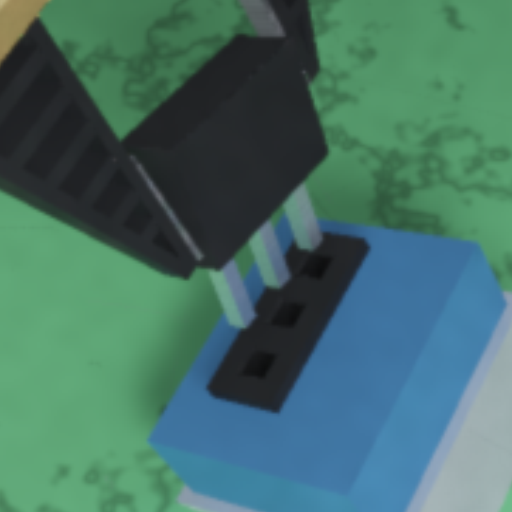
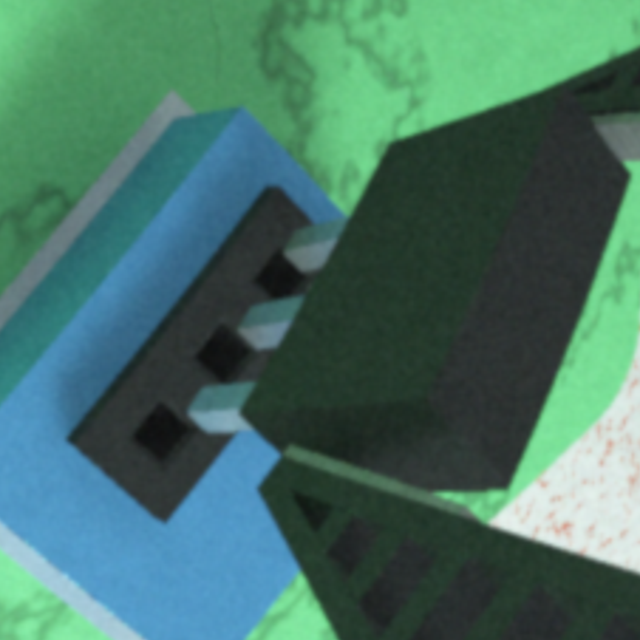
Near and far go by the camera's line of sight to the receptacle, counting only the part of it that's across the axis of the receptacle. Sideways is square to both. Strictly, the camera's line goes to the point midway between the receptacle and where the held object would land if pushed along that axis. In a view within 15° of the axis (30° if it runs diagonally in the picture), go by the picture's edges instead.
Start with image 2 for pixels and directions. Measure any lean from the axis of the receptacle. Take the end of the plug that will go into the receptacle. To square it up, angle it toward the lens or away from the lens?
Away from the lens

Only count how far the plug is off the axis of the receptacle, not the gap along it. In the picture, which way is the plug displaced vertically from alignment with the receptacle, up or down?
Up

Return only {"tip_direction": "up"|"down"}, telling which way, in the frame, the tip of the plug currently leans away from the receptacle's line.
{"tip_direction": "down"}

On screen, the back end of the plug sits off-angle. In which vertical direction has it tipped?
Up
